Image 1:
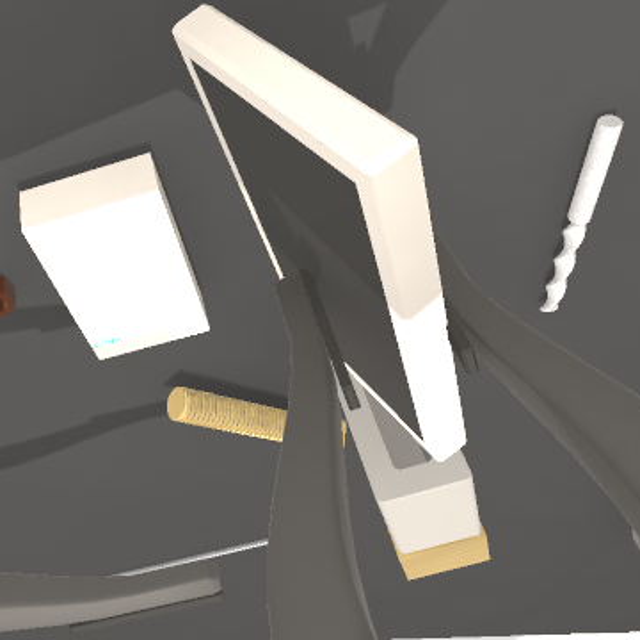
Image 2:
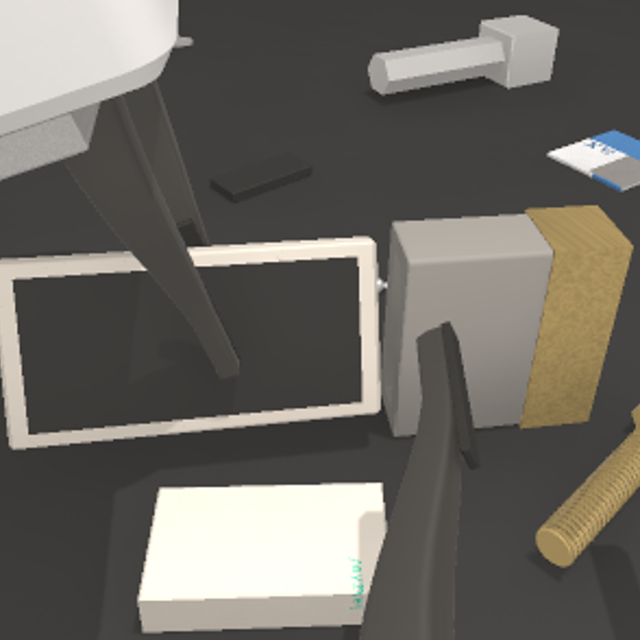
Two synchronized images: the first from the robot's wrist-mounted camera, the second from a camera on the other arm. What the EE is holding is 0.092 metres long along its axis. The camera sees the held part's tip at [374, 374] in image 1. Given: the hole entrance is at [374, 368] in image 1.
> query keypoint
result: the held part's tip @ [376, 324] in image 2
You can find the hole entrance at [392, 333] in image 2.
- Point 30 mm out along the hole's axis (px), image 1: [352, 300]
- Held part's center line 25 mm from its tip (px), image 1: [355, 318]
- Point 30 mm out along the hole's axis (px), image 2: [279, 342]
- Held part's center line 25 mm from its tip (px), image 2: [281, 332]
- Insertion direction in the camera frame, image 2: [0.98, -0.06, 0.16]
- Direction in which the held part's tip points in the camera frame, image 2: [0.98, -0.06, 0.16]
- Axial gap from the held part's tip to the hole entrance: 4.6 mm
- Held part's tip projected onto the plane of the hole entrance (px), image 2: [394, 323]
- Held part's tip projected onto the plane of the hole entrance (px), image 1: [377, 384]

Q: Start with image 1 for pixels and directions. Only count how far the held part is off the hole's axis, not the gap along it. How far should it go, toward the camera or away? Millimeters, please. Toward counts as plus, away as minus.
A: -3.8 mm

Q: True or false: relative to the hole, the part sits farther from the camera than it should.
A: False

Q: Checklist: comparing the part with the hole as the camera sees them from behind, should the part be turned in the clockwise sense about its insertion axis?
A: Yes

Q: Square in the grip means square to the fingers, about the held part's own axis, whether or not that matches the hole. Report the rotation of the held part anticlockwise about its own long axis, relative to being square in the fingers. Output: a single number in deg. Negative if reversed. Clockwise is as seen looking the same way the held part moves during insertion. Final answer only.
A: 22.1

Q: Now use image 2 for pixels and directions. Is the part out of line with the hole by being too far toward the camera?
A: Yes

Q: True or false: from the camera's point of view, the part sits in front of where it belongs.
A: True

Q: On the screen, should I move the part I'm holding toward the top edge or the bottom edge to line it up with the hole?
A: bottom

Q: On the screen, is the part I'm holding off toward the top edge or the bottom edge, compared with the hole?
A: top
